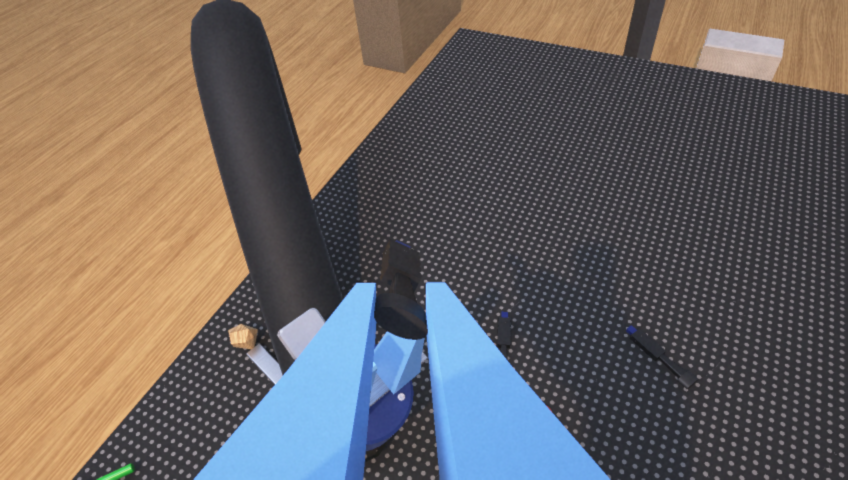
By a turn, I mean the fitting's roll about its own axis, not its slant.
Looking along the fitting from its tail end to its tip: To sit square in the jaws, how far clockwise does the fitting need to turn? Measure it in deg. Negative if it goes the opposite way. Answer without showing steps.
-25
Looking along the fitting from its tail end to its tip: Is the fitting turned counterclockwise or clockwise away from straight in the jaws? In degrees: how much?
clockwise, 25°
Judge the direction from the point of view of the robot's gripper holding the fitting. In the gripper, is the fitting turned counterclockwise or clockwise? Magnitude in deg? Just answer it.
clockwise, 25°
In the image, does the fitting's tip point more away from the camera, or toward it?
away
